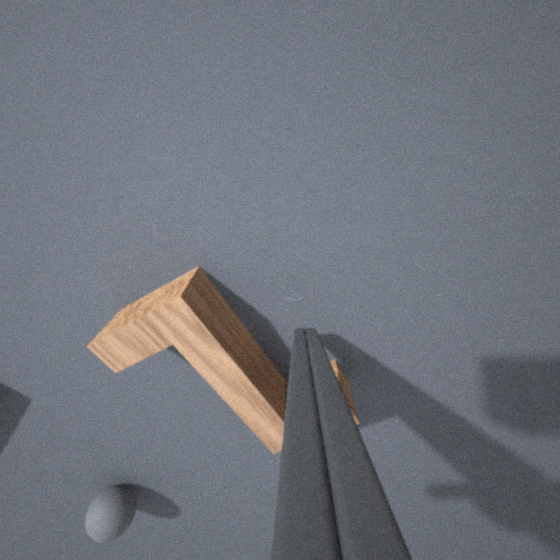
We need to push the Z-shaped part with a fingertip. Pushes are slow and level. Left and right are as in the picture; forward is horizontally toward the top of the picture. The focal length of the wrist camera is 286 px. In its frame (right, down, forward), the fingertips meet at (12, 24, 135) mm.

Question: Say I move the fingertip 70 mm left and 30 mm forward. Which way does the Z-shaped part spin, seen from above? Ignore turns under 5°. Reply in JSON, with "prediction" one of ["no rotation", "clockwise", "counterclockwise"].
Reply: {"prediction": "counterclockwise"}

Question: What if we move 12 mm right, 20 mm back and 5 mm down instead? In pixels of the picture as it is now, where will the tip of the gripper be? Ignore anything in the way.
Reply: (325, 356)

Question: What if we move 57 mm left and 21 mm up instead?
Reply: (167, 362)
